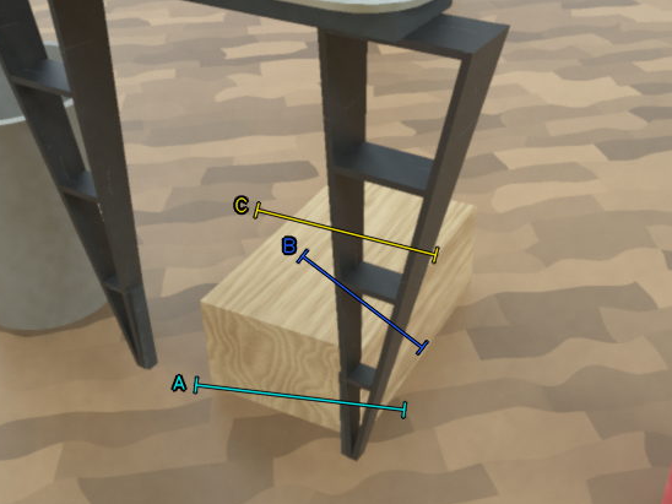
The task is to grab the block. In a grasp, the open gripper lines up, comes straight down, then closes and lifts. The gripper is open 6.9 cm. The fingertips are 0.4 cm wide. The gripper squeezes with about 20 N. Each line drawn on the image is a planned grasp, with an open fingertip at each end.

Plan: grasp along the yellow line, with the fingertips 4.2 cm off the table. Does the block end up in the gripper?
No.
